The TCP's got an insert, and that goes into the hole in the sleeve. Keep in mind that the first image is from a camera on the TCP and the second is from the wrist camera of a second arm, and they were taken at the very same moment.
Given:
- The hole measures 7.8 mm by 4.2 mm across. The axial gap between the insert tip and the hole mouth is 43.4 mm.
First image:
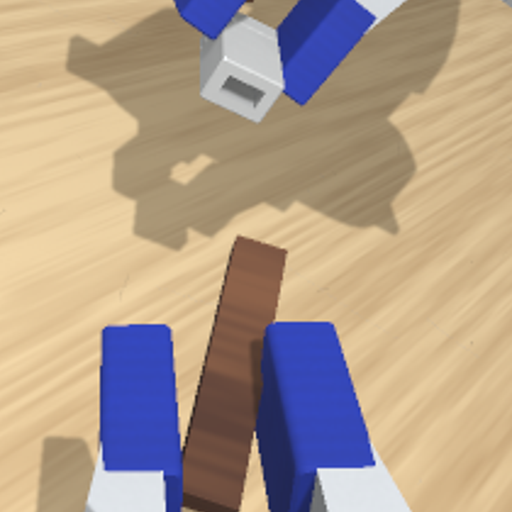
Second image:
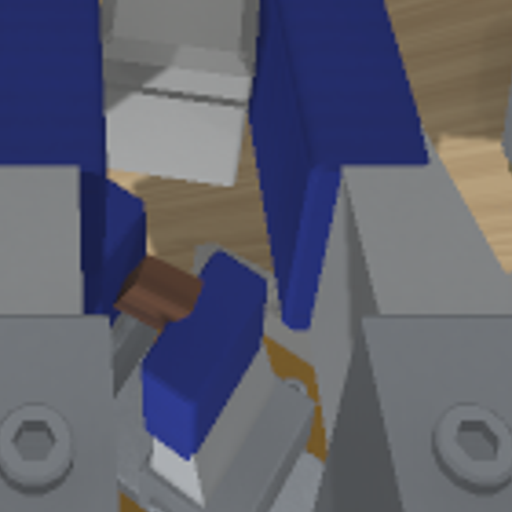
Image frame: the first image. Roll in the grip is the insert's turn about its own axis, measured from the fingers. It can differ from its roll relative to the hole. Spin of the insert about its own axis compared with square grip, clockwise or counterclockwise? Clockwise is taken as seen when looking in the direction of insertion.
Clockwise
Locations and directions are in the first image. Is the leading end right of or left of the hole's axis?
Right
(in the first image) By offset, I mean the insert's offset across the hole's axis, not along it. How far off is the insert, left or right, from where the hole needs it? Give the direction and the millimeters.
1 mm right
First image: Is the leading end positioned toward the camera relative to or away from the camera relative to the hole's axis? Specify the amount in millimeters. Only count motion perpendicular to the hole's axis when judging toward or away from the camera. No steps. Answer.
1 mm away
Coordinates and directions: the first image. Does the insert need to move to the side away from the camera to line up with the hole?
No
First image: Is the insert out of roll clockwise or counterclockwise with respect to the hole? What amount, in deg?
15.6° counterclockwise
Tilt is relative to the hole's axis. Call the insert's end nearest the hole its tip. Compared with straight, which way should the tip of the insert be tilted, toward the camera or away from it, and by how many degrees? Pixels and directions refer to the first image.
Away from the camera, 7.4°
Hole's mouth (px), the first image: (241, 92)
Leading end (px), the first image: (258, 250)
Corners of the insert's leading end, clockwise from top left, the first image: (237, 234), (287, 250), (279, 265), (230, 250)
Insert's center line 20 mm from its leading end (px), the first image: (234, 364)
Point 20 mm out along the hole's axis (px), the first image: (246, 154)
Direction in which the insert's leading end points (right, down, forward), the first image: [0.26, -0.70, 0.66]
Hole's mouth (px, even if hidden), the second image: (170, 131)
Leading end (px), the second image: (169, 283)
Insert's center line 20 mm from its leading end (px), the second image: (153, 295)
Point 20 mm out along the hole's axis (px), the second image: (164, 210)
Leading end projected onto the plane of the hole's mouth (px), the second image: (183, 131)
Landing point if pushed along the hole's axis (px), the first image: (247, 95)
